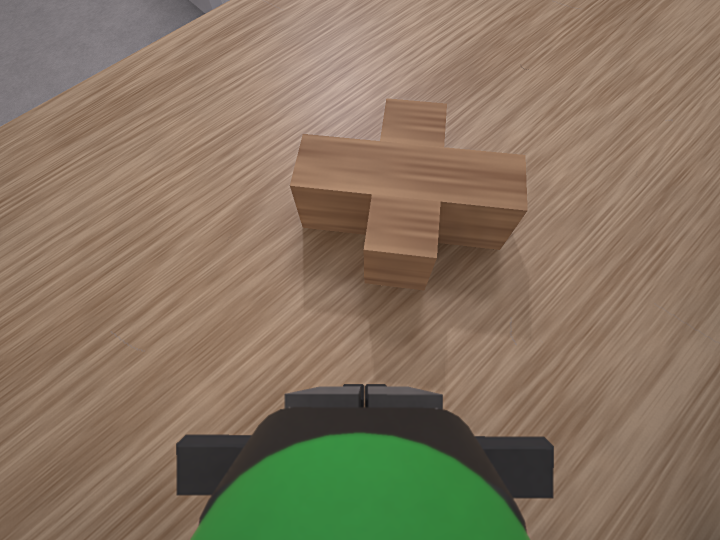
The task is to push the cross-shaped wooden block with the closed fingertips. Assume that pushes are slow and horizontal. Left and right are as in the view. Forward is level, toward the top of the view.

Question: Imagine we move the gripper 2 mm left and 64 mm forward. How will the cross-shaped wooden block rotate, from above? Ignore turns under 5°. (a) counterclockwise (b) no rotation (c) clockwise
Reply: c

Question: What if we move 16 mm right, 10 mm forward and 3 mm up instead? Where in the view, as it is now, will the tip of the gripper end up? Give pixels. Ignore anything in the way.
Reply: (406, 365)

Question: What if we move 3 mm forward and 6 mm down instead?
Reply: (364, 388)

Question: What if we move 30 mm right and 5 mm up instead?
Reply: (447, 391)
